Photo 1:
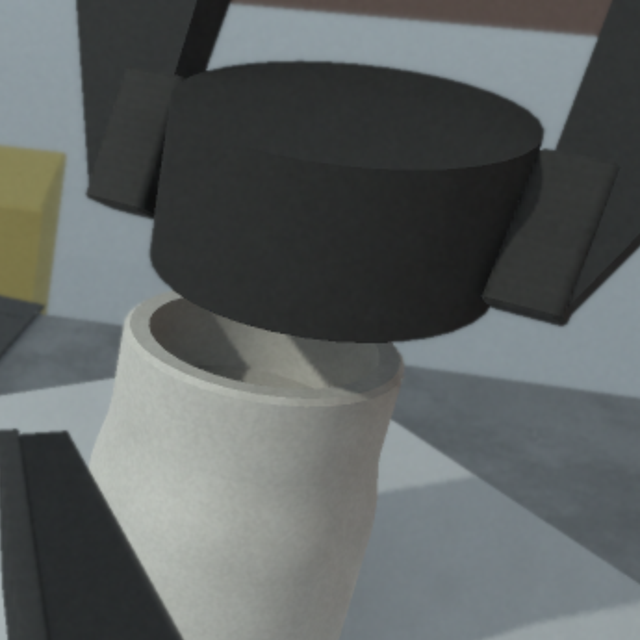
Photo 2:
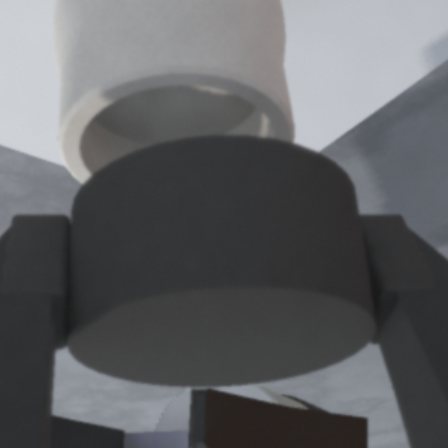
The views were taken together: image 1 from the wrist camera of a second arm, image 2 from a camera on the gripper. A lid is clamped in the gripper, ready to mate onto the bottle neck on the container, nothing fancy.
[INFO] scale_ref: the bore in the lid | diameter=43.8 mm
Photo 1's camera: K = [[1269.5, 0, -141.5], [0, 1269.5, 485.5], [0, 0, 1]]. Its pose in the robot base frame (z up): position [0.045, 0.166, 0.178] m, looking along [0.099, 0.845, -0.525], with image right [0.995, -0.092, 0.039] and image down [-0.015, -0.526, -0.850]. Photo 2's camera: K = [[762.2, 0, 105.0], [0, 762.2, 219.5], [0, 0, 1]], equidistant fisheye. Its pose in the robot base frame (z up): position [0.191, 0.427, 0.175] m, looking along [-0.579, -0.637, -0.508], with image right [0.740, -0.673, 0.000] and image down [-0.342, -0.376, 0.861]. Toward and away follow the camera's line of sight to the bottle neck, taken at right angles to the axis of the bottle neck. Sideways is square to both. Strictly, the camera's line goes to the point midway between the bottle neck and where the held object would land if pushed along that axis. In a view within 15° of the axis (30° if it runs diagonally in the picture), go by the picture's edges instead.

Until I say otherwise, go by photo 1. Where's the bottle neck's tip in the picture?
(262, 337)
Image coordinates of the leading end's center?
(316, 268)
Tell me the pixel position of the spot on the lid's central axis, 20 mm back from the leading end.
(345, 133)
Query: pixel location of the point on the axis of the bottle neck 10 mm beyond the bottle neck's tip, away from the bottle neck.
(275, 276)
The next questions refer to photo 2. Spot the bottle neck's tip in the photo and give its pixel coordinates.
(177, 149)
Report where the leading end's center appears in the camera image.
(214, 214)
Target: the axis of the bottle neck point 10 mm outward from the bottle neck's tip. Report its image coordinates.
(180, 197)
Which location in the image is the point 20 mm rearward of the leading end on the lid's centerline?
(221, 326)
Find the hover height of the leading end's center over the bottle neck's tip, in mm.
13.0 mm
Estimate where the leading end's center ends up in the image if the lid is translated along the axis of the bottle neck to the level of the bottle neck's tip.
(208, 151)
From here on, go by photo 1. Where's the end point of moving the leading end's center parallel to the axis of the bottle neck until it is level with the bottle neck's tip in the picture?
(296, 349)
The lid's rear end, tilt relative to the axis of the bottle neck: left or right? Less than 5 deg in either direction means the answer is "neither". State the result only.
neither
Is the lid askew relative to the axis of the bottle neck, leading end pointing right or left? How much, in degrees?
right, 1.3 deg
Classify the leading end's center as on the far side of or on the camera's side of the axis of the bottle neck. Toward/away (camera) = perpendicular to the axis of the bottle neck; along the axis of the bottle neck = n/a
camera's side
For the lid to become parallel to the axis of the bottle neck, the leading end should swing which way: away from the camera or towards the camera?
towards
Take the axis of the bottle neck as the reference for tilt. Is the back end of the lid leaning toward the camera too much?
Yes
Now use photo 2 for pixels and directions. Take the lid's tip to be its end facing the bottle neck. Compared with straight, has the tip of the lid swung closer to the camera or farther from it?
closer
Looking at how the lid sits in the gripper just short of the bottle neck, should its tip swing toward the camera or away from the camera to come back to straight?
Its tip should swing 2.6° away from the camera.
